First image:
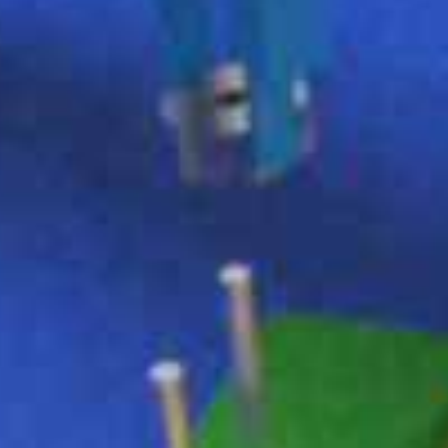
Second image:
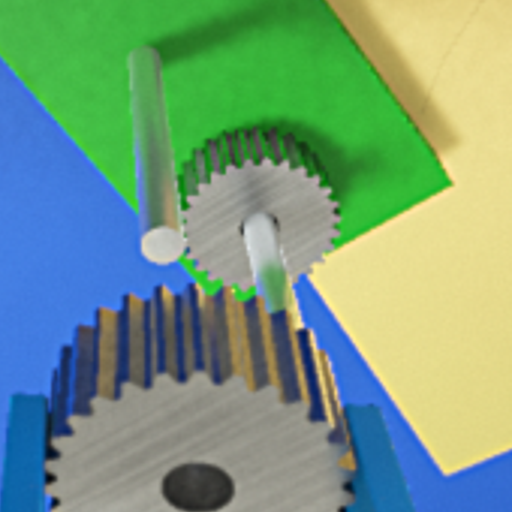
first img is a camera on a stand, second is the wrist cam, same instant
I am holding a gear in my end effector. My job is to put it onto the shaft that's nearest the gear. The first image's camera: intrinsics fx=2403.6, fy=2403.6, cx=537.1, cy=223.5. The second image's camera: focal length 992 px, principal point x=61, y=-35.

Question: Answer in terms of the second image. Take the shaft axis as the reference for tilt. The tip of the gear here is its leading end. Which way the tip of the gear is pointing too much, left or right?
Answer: It points too much to the right.

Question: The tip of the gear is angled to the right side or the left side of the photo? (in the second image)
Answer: It is angled to the right side.

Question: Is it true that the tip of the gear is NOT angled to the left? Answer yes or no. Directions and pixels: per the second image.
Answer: yes

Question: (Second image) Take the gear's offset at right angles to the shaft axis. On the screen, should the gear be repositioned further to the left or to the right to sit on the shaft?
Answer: It should be repositioned further to the left.

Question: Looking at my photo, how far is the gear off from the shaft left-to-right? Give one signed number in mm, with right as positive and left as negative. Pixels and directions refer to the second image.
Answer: +1.6 mm

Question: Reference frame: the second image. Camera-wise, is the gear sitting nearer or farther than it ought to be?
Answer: nearer

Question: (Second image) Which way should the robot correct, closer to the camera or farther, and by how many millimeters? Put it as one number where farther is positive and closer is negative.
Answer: +4.3 mm

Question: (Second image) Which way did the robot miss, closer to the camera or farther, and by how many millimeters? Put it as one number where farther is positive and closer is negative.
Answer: -4.3 mm
